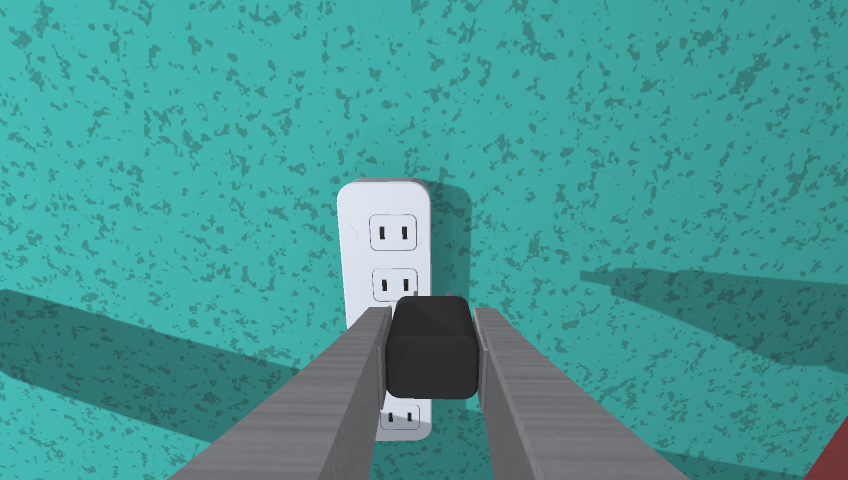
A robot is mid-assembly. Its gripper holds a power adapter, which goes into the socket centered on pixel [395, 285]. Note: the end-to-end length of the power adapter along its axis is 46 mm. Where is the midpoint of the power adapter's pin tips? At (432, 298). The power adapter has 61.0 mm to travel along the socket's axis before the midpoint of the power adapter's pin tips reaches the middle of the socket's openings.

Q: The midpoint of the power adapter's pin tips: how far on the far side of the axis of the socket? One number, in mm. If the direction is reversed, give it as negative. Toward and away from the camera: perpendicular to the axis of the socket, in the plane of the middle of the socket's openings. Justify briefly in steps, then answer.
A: Tip at (432, 298), socket at (395, 285)
Gap along the axis ≈ 61.0 mm
Pushed straight in, it lands at (429, 248)
Its miss has a component of 39.3 px to the near side
Scale that way ≈ 1.61 px/mm
Offset = 39.3 / 1.61 = 24.4 mm
Answer: -24.4
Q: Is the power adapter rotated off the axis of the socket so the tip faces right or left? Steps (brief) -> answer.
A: Tip at (432, 298)
30 mm back along its center line: (432, 337)
If it were straight, that would be at (434, 344)
The difference has a component of 3.2 px left
At about 3.31 px/mm, that's 3.2 / 3.31 = 1.0 mm
Its back end leans asin(1.0 / 30) = 2° that way, so its tip points right
Answer: Right
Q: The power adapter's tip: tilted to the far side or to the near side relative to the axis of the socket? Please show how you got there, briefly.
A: If it were straight, the power adapter would be seen about 27° from end-on
It's seen about 23° from end-on
Its back end leans 27 - 23 = 4° to the near side, so its tip points to the far side
Answer: Far side
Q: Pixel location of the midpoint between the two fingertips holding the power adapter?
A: (432, 332)
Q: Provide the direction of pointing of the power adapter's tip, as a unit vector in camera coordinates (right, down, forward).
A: [0.02, -0.20, 0.98]
